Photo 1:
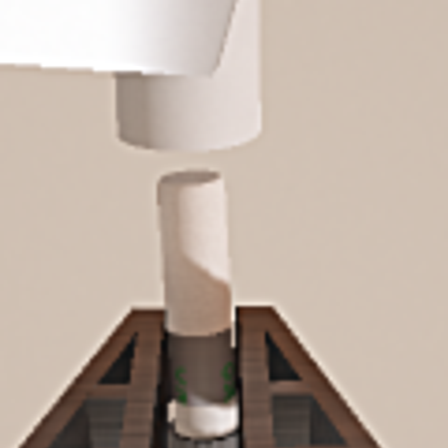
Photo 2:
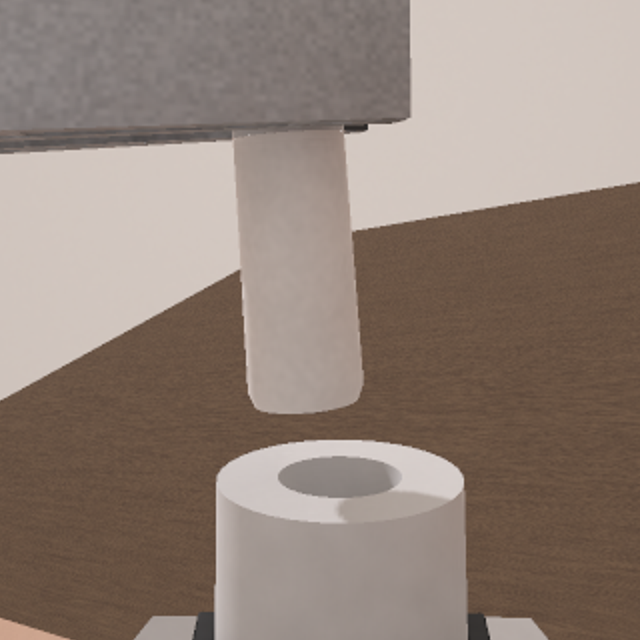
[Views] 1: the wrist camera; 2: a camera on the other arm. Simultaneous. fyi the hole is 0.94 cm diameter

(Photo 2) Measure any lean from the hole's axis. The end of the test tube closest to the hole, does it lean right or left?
It leans right.
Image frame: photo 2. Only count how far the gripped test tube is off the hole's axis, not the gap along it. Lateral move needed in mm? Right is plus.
2.5 mm
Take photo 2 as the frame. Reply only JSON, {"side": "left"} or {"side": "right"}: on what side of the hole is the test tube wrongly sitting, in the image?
{"side": "left"}
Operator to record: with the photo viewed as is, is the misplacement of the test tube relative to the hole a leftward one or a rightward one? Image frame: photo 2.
Leftward
